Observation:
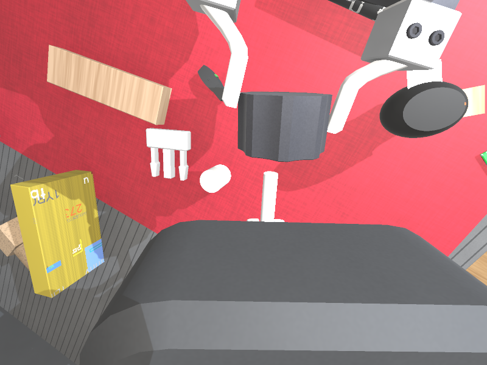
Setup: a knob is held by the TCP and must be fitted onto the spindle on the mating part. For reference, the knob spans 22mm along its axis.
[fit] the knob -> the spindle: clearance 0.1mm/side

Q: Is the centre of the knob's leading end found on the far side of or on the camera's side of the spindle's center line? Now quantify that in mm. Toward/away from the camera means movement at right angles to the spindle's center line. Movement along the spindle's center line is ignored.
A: camera's side, 0.9 mm

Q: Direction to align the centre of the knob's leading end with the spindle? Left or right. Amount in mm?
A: left, 3.1 mm

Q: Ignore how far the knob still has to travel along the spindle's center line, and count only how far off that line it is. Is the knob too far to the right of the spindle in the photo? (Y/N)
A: Y
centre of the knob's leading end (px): (280, 149)
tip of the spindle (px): (270, 173)
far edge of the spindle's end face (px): (271, 171)
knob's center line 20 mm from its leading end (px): (283, 99)
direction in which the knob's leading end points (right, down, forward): [-0.02, 0.93, 0.38]
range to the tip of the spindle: 11.1 cm
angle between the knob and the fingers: 13 degrees
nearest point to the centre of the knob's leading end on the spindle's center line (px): (272, 148)
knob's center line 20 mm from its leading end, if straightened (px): (284, 99)
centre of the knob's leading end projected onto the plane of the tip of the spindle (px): (277, 174)
